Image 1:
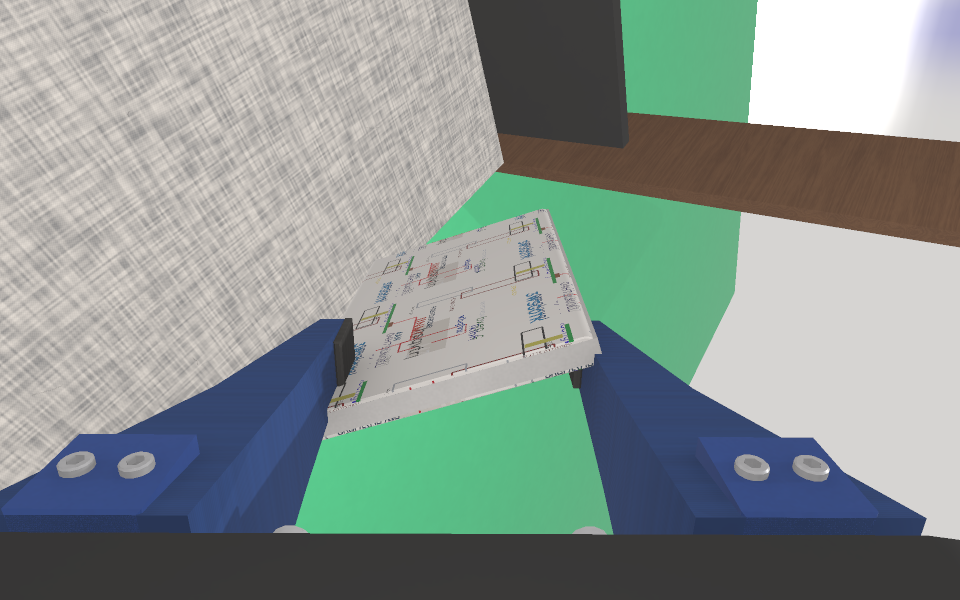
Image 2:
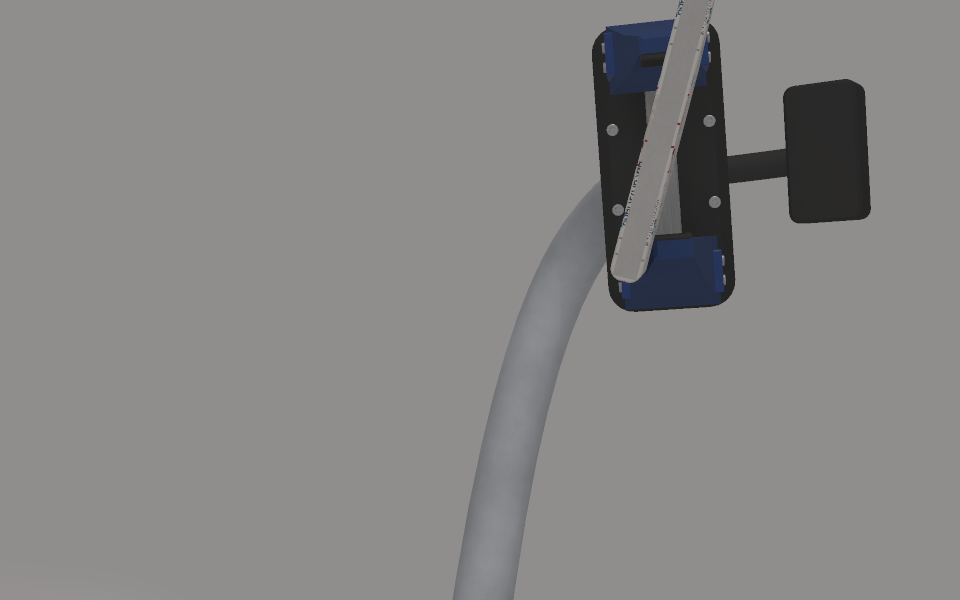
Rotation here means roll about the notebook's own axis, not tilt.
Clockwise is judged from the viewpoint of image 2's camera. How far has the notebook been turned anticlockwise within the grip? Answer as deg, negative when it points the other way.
-18.5

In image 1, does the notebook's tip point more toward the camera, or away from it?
Away

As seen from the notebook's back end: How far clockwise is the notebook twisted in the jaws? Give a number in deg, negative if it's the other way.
-18.5

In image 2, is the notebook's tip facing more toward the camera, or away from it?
Toward

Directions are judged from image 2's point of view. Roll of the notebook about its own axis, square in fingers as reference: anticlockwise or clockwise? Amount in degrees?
18.5 degrees clockwise
